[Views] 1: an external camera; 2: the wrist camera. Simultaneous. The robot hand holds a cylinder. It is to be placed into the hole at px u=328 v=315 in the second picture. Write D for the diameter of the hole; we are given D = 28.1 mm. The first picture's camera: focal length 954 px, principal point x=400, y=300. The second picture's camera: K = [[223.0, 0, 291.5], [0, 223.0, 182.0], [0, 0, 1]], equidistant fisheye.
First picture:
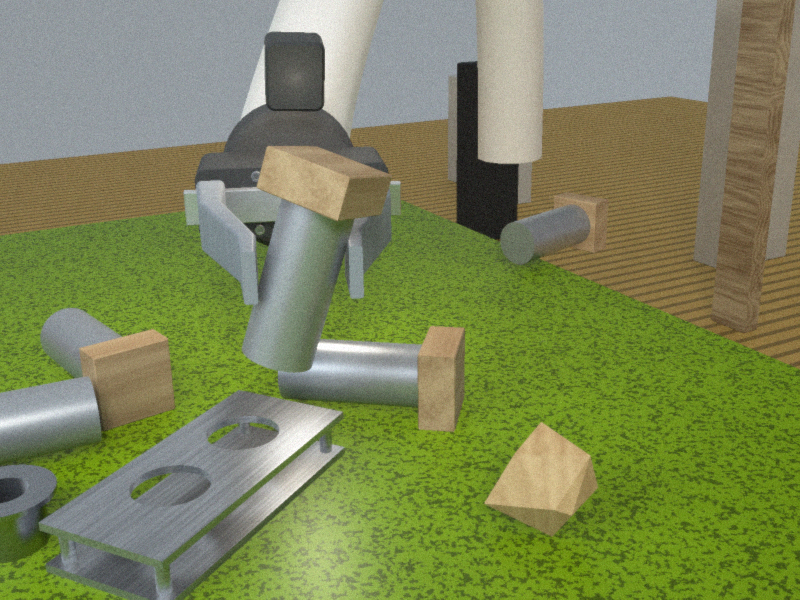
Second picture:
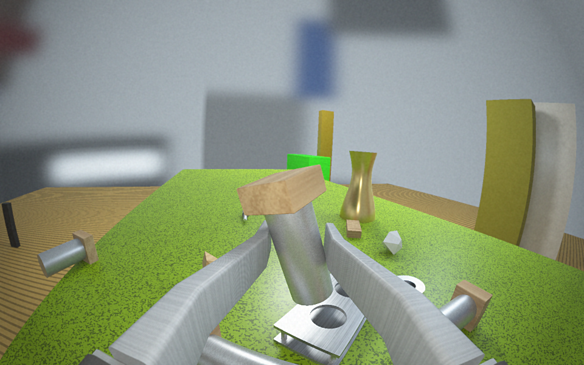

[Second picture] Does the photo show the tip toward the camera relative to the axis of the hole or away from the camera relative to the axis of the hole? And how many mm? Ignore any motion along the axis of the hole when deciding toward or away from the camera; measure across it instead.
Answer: Toward, 8.7 mm
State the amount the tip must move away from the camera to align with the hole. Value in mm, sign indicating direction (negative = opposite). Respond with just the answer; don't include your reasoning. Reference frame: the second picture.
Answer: 8.7
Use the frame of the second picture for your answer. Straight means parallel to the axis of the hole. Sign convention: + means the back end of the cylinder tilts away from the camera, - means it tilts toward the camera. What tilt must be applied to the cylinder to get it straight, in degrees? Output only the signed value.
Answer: +4
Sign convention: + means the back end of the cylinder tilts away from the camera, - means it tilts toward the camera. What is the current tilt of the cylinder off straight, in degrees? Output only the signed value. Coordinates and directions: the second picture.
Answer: -4
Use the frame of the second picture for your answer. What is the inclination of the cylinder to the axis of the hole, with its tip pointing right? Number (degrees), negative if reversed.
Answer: 17
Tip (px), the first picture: x=277, y=356
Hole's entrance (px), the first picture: x=242, y=432
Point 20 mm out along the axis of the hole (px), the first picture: x=239, y=385
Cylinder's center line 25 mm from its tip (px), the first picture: x=293, y=296
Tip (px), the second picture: x=312, y=291
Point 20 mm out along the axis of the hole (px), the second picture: x=331, y=295
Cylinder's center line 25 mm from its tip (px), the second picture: x=303, y=260
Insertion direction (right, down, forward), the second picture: [-0.05, 0.99, 0.15]
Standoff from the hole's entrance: 28.1 mm
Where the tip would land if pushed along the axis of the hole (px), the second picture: x=308, y=321
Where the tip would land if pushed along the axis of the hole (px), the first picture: x=281, y=422
